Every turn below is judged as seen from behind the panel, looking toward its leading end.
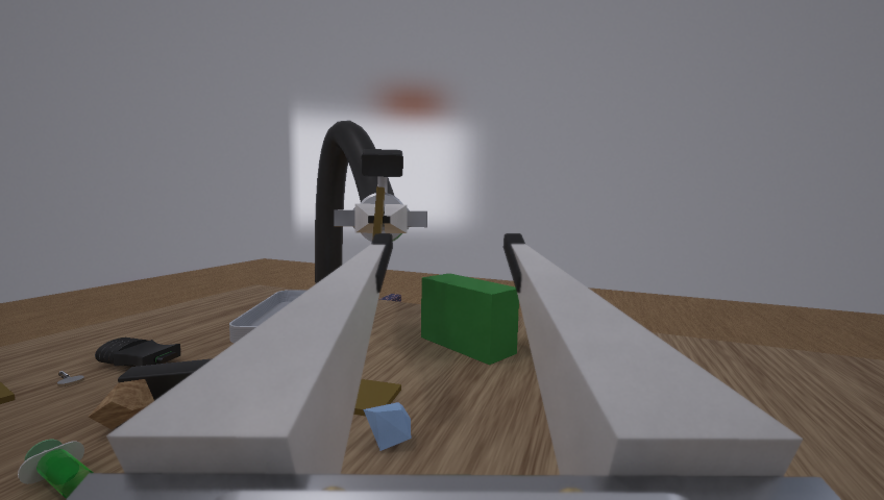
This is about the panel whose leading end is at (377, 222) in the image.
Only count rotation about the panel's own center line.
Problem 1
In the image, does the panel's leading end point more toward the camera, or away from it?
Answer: toward
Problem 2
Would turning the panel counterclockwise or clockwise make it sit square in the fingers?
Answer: clockwise
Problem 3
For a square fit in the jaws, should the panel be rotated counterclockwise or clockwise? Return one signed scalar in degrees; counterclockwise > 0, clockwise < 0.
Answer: -5
